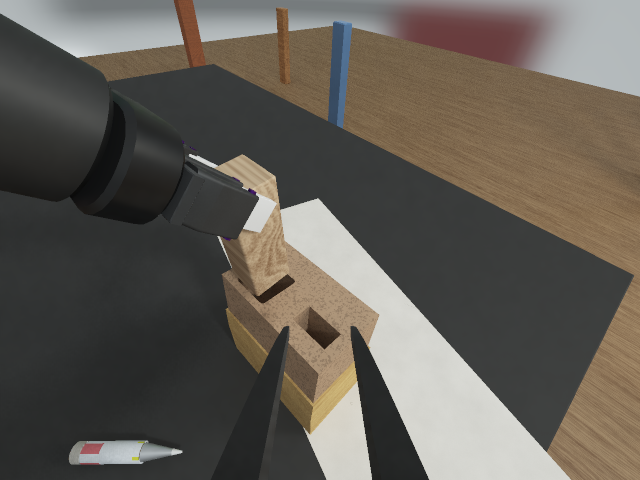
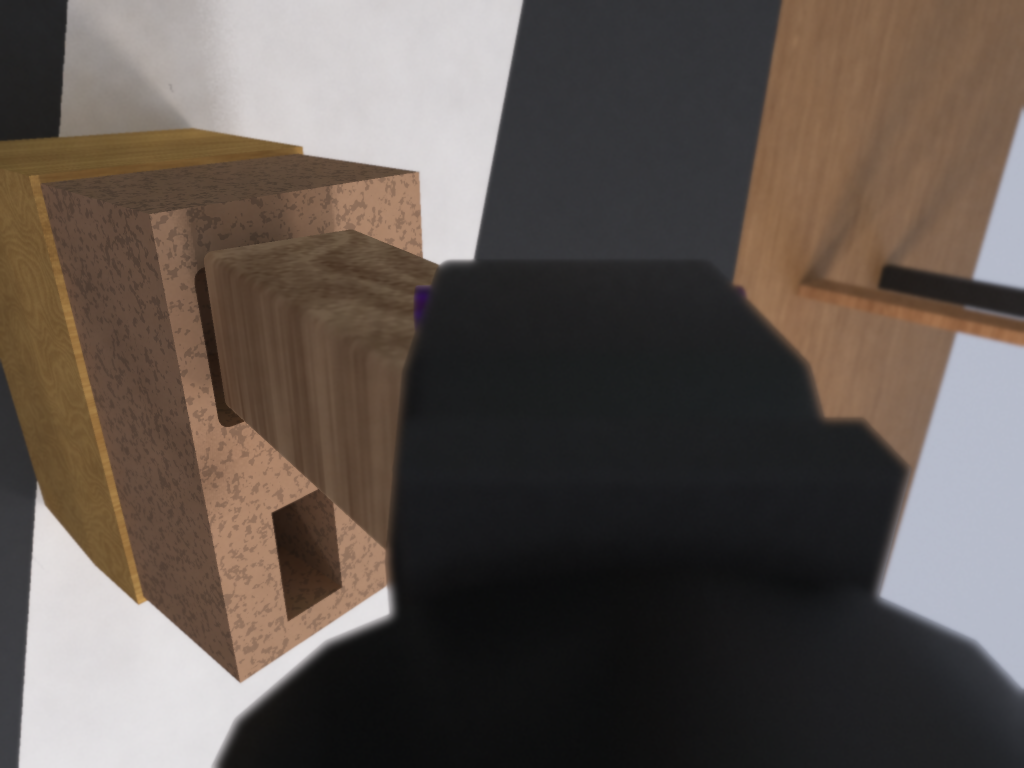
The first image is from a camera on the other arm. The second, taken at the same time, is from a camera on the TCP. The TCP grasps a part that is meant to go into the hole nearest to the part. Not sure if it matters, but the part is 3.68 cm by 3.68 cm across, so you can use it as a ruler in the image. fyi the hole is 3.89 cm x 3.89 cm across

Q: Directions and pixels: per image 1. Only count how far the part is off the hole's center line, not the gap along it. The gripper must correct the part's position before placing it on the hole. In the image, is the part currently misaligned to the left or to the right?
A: To the left
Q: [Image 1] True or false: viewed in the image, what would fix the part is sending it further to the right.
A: True
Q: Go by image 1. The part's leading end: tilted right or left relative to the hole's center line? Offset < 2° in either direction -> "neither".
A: right
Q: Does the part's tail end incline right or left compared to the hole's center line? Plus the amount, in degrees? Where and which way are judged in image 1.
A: left, 7°
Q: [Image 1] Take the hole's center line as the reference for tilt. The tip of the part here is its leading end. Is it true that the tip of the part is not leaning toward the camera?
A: Yes
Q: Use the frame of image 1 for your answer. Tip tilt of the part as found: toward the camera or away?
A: As found, the tip is tilted 7° away from the camera.
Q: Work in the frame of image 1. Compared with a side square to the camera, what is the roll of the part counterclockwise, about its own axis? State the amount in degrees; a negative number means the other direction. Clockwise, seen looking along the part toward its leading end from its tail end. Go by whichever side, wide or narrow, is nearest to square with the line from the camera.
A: 26
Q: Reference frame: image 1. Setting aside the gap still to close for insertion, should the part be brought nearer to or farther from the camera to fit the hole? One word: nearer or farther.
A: nearer
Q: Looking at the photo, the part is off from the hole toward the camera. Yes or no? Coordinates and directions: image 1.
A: No
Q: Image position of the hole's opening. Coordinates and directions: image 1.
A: (266, 280)
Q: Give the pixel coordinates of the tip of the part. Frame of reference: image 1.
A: (261, 272)
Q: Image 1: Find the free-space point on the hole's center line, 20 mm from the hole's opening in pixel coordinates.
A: (265, 265)
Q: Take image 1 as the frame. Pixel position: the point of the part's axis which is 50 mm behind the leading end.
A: (252, 236)
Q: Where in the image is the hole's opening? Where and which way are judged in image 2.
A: (280, 331)
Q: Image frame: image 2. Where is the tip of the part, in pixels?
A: (291, 316)
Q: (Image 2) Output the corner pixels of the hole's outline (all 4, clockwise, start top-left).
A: (192, 269), (337, 237), (350, 379), (220, 430)
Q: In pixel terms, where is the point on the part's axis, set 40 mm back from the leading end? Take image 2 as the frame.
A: (383, 373)
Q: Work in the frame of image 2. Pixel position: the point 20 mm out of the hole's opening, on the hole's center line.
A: (332, 351)
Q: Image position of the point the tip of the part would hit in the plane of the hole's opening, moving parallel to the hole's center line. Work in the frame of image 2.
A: (275, 310)
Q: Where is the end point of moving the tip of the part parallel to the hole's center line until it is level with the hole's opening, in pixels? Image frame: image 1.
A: (261, 277)
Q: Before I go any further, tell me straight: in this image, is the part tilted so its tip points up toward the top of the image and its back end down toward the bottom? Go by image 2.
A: Yes
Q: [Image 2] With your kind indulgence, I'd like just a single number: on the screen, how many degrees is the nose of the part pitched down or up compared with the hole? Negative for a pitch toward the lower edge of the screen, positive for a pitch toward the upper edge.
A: +7°
